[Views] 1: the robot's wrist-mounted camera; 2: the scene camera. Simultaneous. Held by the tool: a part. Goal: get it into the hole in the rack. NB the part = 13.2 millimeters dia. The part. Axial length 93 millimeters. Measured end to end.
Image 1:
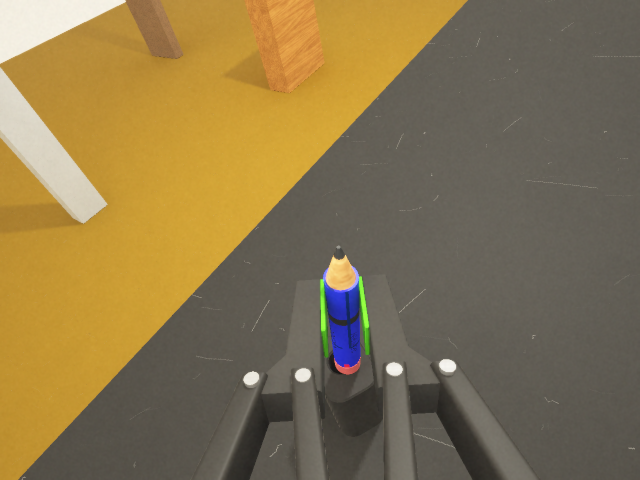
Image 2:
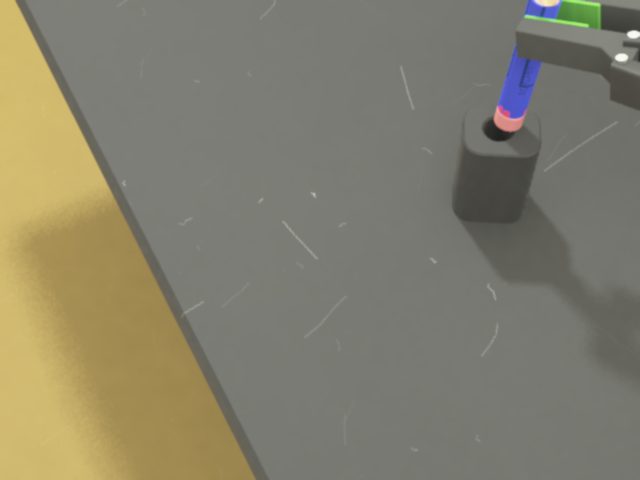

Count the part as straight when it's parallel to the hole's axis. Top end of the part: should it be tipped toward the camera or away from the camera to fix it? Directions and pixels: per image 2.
toward
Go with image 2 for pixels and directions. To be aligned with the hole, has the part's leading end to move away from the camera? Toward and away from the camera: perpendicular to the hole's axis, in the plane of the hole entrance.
No
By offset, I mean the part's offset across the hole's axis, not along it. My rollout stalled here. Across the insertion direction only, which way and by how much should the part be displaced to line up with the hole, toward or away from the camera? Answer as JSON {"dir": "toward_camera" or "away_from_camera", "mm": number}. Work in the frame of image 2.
{"dir": "toward_camera", "mm": 3}
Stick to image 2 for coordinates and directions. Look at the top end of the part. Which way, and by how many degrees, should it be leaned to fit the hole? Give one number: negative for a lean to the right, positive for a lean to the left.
+3°
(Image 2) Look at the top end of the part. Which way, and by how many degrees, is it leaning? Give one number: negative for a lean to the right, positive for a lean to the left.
-3°
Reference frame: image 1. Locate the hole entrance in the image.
[341, 360]
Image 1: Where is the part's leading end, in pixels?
[347, 362]
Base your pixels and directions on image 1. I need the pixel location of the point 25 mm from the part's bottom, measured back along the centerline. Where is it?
[345, 340]
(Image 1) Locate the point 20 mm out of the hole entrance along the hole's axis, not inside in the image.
[335, 342]
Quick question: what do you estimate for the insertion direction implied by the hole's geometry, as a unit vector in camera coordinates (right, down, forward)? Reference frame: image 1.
[0.18, 0.67, 0.72]
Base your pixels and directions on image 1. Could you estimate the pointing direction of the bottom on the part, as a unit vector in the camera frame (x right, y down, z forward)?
[0.09, 0.65, 0.76]
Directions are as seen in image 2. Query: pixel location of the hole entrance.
[498, 128]
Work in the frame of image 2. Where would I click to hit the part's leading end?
[507, 122]
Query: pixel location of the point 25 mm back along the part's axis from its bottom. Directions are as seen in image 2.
[519, 84]
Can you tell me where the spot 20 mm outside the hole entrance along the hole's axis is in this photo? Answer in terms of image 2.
[504, 101]
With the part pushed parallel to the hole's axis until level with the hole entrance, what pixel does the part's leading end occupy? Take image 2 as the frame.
[507, 125]
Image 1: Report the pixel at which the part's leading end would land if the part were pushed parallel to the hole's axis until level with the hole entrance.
[348, 364]
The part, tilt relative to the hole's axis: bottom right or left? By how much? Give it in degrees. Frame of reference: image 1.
Left, 5°
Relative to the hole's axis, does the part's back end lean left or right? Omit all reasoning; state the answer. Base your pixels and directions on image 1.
Right
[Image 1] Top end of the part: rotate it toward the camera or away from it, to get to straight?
Away
